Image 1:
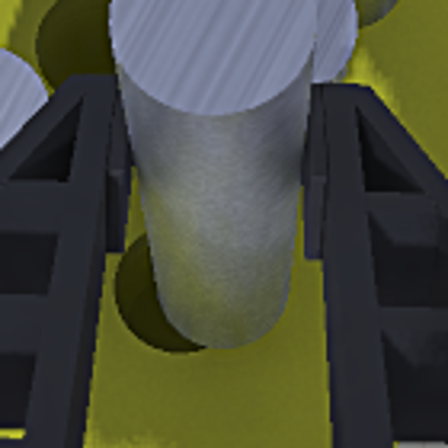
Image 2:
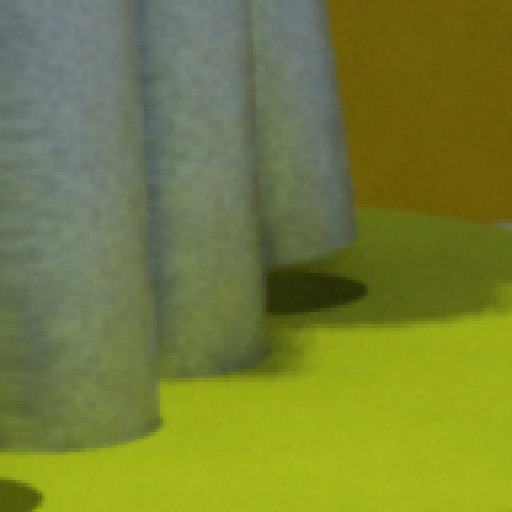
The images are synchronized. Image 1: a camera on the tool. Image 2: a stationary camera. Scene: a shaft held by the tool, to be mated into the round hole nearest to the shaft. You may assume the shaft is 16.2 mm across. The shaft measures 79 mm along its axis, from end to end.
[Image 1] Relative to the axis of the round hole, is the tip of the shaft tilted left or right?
right
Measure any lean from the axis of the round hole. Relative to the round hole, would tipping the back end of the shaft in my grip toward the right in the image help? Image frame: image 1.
Yes
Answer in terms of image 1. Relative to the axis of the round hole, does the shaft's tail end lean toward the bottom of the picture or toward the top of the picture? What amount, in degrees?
5.7° up
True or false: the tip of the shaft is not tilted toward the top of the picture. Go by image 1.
True
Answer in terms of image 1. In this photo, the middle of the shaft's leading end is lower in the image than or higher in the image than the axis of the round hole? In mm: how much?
0.2 mm lower
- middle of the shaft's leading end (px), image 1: (223, 284)
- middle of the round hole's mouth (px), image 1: (180, 287)
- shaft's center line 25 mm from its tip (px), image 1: (221, 224)
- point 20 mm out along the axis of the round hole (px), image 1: (179, 258)
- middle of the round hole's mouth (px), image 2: (274, 293)
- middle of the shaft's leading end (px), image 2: (270, 243)
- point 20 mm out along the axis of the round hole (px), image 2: (263, 73)
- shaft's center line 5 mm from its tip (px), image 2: (262, 190)
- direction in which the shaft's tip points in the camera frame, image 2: [0.10, 0.92, 0.38]
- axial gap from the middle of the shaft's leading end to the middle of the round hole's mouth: 3.4 mm
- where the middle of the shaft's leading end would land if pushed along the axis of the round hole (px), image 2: (272, 279)
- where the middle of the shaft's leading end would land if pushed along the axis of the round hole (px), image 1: (223, 289)
